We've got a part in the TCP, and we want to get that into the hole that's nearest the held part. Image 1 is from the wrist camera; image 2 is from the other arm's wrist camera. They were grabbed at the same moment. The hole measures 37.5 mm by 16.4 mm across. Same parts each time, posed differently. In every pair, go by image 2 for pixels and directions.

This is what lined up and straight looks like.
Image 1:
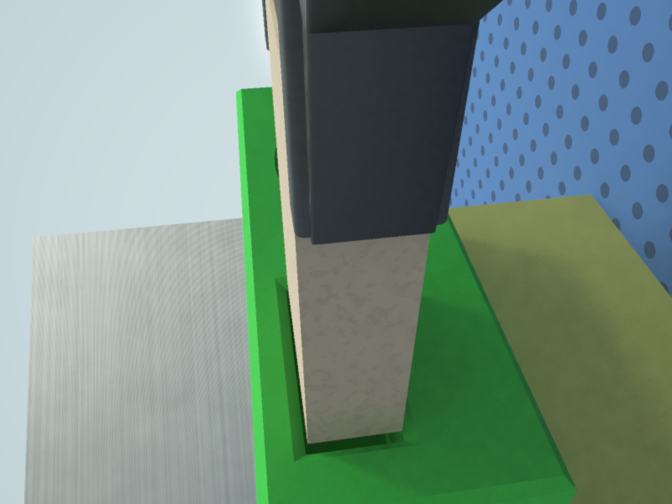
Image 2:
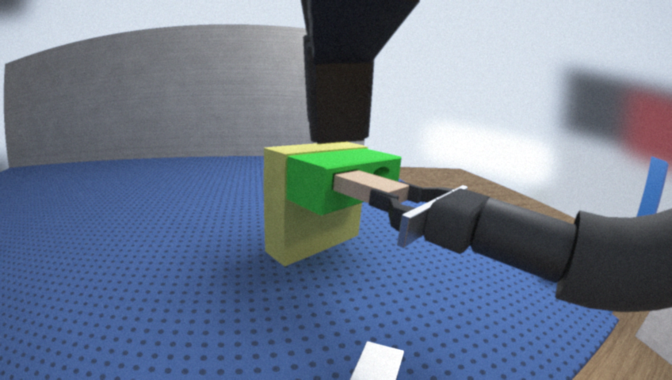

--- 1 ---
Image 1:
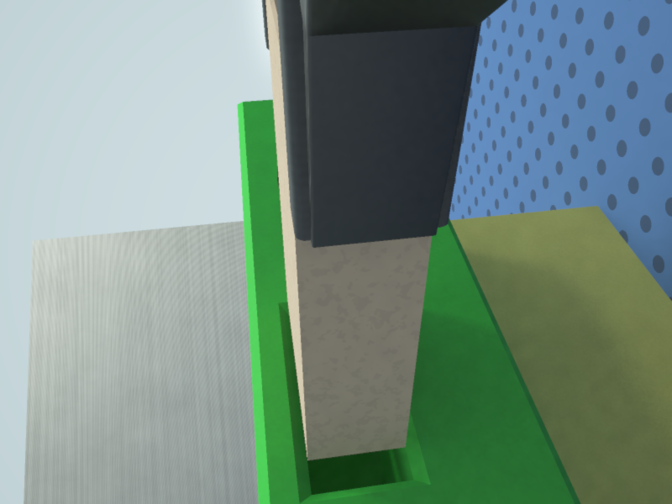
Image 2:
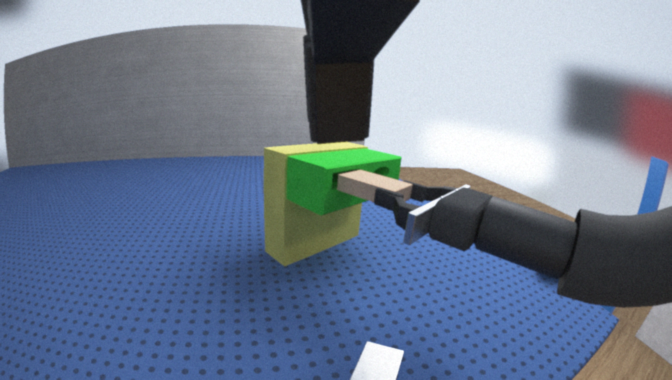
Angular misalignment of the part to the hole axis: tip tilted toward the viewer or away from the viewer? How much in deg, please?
4° toward
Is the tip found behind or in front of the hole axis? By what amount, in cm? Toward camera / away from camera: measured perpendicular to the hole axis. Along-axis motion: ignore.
0.2 cm behind
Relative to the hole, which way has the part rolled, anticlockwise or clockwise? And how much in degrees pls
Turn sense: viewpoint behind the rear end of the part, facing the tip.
0°
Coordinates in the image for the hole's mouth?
x=346, y=179
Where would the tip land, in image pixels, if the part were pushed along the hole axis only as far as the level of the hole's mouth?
x=348, y=179
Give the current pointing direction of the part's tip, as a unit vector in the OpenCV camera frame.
[-0.76, -0.26, 0.60]

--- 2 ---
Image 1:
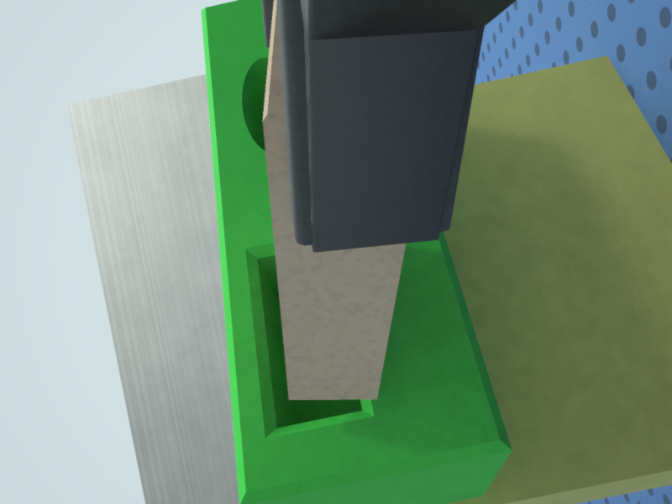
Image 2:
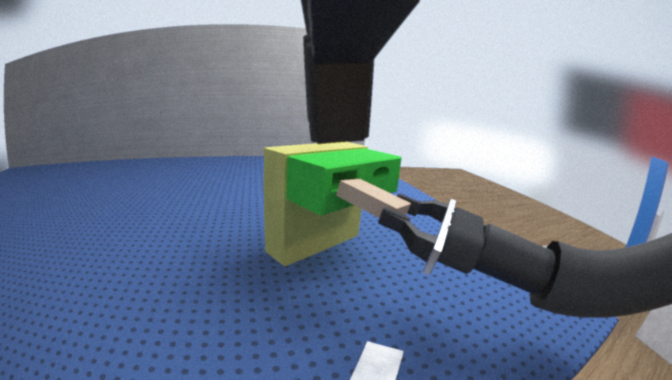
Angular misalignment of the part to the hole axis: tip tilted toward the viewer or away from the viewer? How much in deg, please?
10° toward
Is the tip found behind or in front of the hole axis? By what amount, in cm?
0.2 cm behind
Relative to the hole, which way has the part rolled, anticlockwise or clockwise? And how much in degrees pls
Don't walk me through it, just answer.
8° clockwise
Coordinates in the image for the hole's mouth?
x=346, y=179
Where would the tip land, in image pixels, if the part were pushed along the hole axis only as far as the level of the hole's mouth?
x=345, y=185
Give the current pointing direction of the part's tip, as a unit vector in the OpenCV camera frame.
[-0.76, -0.40, 0.50]
